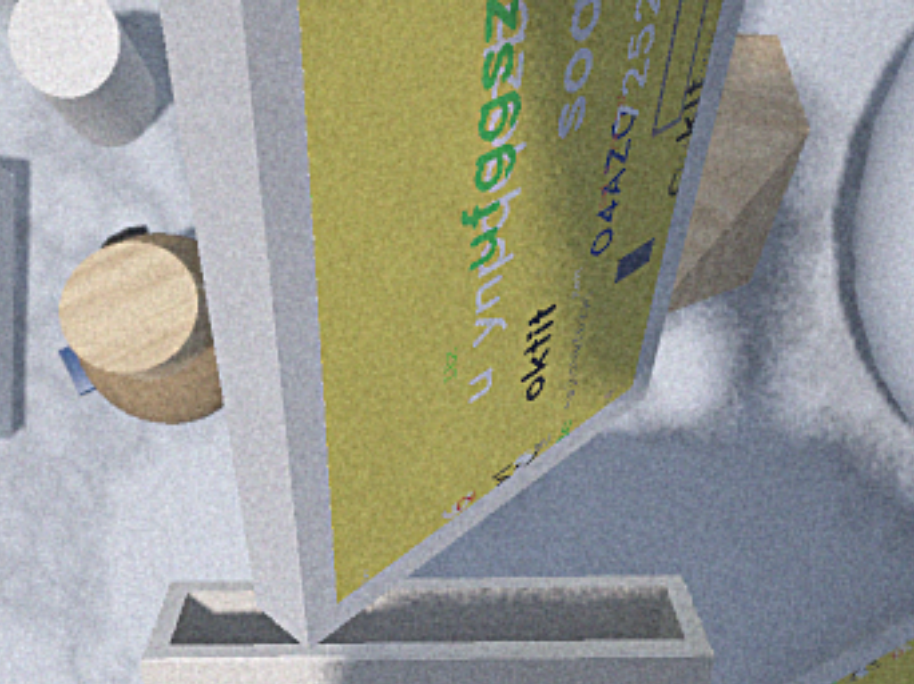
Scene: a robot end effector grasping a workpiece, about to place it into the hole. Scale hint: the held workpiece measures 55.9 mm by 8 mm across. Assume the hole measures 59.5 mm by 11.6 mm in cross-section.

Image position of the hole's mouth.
[426, 614]
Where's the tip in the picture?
[468, 499]
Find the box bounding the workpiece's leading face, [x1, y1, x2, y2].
[273, 383, 630, 644]
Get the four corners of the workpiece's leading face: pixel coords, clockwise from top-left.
[273, 612], [594, 383], [630, 404], [310, 644]
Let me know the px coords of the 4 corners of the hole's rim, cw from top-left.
[187, 591], [665, 585], [685, 639], [168, 645]
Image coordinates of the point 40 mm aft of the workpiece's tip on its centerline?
[498, 154]
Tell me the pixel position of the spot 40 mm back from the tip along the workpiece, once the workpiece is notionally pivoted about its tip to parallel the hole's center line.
[474, 108]
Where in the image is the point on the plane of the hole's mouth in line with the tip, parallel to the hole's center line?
[467, 600]
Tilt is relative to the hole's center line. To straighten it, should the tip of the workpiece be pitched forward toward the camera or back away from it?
The tip should be pitched forward toward the camera.
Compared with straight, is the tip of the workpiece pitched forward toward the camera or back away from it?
The tip is pitched back away from the camera.
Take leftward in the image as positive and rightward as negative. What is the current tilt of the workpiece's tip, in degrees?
2°
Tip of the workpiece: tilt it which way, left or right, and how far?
2° to the right
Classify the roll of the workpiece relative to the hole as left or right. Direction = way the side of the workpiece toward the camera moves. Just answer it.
right
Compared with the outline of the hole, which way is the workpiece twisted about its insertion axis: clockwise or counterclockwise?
It's twisted counterclockwise.
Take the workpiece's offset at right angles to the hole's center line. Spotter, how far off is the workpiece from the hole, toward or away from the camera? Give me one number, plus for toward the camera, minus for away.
-3.2 mm
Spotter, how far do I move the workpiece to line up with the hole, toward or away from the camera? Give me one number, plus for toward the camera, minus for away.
+3.2 mm
